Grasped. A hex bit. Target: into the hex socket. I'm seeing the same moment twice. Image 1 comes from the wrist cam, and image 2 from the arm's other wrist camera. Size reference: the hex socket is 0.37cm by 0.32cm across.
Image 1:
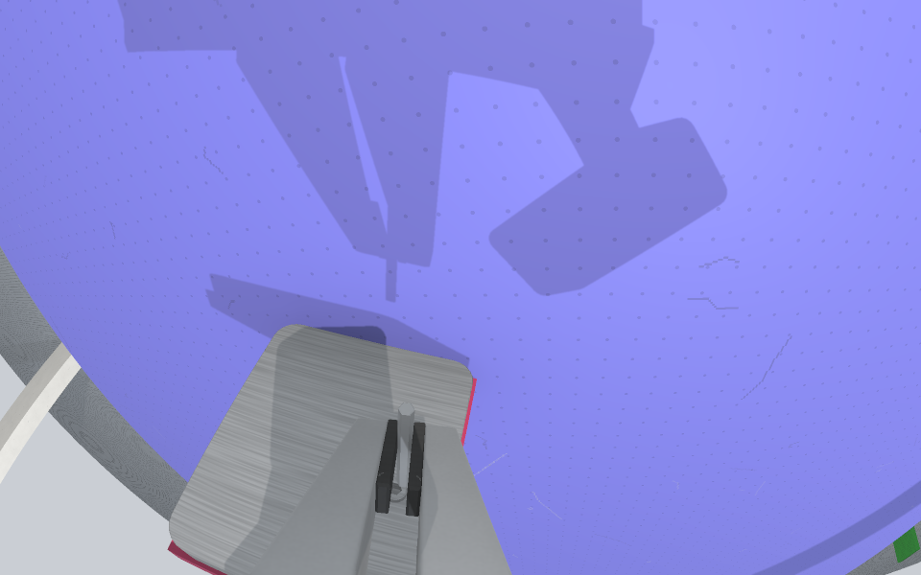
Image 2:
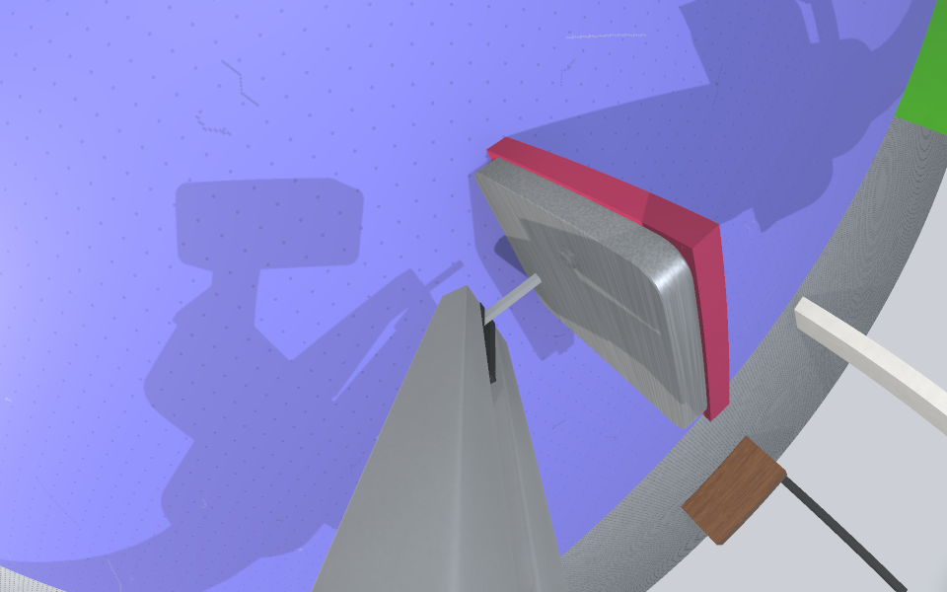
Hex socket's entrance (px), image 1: [395, 488]
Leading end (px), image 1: [403, 482]
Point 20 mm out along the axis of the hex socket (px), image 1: [395, 453]
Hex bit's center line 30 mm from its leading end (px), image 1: [406, 416]
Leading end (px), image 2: [538, 277]
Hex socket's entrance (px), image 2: [564, 261]
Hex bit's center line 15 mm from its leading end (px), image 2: [491, 313]
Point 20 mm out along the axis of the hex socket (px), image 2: [504, 307]
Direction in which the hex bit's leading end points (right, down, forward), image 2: [0.80, -0.60, 0.08]
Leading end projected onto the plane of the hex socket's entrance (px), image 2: [565, 256]
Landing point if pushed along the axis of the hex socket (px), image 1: [402, 495]

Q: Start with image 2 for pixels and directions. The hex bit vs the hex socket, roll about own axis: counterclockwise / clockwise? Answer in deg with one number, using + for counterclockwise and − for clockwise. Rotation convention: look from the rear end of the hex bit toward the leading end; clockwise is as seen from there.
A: 9

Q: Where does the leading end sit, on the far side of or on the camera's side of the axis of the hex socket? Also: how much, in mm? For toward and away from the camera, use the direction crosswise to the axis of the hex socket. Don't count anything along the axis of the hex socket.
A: Camera's side, 2.7 mm
